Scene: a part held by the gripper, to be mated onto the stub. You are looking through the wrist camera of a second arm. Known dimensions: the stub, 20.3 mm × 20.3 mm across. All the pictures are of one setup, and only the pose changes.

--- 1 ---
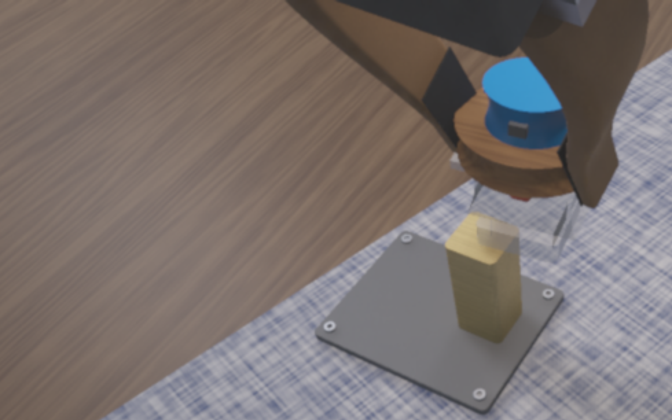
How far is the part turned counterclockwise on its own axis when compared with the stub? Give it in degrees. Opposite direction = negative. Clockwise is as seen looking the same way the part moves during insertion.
+9
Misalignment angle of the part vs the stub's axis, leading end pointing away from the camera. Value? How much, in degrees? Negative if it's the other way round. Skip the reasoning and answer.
0
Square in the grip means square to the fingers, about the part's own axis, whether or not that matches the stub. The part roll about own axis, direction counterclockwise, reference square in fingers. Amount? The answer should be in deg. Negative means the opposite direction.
+13
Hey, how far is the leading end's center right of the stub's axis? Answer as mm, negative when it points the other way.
+16.7
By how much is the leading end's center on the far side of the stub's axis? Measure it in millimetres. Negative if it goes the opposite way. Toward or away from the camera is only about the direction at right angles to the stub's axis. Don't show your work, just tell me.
+2.1
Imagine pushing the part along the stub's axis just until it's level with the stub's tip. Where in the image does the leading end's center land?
(529, 229)

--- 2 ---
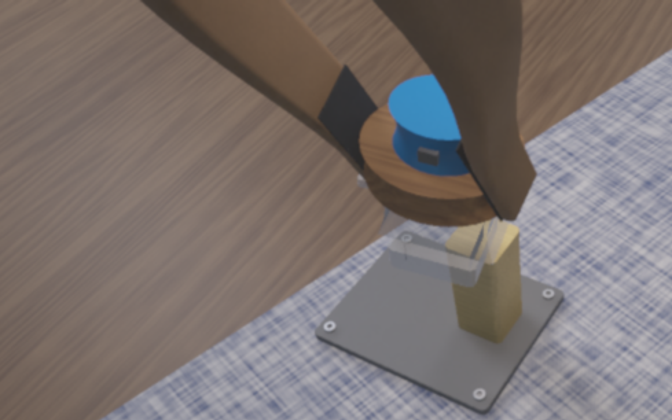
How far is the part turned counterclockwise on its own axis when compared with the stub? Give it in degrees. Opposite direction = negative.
+14
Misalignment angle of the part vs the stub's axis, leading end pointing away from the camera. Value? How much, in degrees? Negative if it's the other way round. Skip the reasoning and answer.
+3
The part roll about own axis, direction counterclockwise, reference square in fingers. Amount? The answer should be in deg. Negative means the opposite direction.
+14
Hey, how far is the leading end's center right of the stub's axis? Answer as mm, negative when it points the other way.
-13.1
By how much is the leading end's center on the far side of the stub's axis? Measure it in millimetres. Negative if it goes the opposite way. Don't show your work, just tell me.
-9.1
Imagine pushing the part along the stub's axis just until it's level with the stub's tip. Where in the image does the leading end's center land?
(447, 260)

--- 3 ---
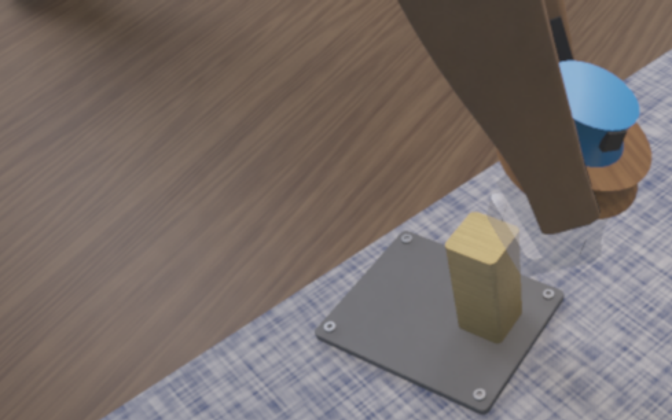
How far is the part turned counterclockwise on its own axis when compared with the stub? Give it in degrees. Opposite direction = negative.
-34
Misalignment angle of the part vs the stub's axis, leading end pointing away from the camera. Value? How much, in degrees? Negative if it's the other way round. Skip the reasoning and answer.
+1
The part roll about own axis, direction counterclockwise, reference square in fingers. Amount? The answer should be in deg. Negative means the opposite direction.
+28
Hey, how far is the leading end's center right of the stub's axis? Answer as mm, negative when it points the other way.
+20.1
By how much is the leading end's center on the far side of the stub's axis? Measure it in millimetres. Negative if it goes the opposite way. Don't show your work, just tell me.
-10.0
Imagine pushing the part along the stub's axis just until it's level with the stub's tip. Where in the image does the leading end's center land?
(541, 254)

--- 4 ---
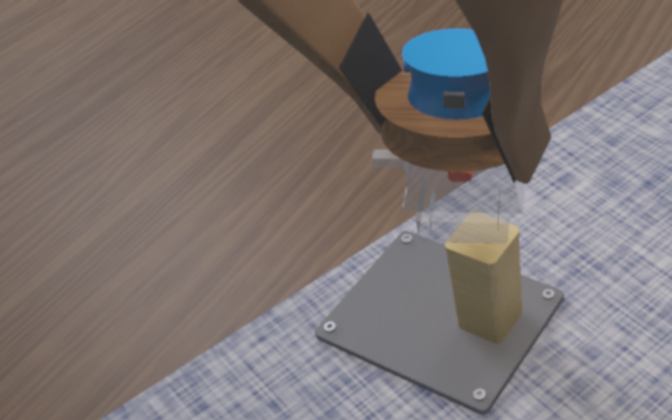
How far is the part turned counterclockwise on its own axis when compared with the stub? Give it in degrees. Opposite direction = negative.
+28
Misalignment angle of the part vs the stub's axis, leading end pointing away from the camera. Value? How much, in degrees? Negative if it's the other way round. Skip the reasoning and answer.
-4
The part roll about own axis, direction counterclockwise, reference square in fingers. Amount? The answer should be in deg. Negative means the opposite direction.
+28
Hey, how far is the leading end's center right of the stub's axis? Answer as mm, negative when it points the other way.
-4.7
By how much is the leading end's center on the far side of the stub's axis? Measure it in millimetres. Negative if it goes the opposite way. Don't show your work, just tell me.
-2.7
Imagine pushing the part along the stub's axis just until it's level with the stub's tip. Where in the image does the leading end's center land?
(469, 243)

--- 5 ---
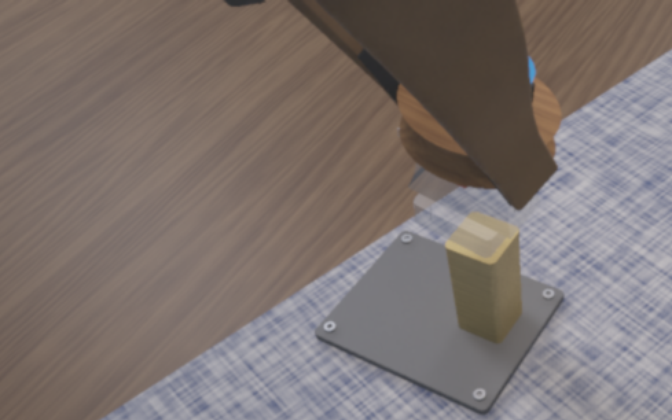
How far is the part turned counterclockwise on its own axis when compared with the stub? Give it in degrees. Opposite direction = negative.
-1
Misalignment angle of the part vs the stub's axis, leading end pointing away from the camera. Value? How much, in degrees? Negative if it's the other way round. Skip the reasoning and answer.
+3
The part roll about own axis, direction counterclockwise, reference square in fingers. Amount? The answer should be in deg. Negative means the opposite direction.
+20
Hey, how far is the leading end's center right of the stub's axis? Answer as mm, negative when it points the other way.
-2.2
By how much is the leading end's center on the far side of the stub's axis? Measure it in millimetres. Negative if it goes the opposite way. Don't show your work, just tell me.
-3.2
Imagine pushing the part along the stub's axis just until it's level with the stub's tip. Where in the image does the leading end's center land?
(476, 244)

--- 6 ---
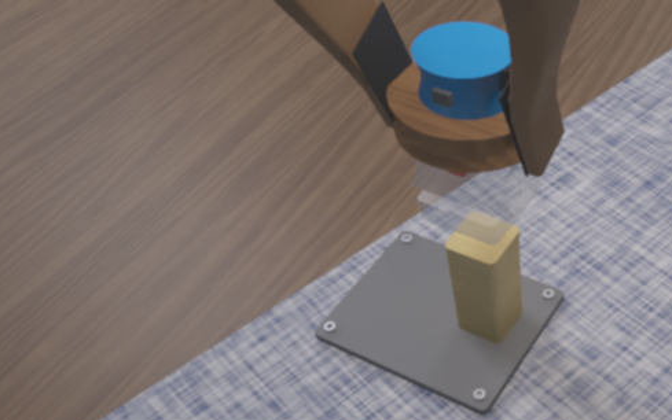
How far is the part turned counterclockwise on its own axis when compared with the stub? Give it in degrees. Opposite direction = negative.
0
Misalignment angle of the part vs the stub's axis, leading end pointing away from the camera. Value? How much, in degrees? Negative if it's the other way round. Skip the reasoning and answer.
0
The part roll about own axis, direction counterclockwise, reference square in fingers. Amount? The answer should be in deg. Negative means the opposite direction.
0
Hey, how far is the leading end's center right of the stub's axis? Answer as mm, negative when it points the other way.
0.0
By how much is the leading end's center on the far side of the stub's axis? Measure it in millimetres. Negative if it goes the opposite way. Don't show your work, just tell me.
0.0
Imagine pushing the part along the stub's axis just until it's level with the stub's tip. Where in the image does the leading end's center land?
(482, 237)

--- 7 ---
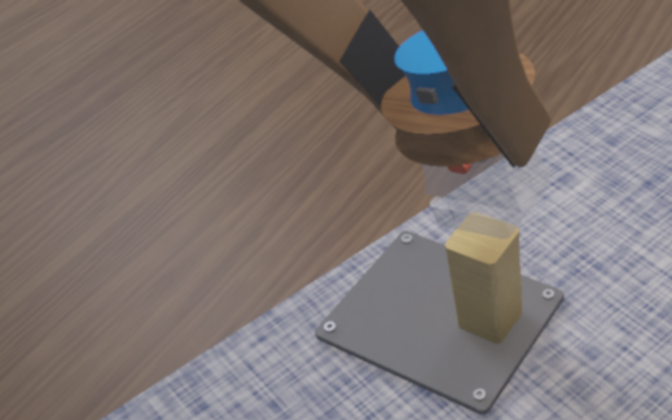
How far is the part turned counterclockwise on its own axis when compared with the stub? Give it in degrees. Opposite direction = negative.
-1
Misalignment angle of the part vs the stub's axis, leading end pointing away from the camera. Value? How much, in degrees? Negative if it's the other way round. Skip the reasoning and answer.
-5
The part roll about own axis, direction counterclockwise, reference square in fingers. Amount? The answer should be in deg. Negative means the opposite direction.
+9
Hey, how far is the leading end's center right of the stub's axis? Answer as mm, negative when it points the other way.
+4.7
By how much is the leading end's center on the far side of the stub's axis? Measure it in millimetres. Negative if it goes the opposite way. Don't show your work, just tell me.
+0.6
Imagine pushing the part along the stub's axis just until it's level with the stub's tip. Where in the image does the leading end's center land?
(495, 234)
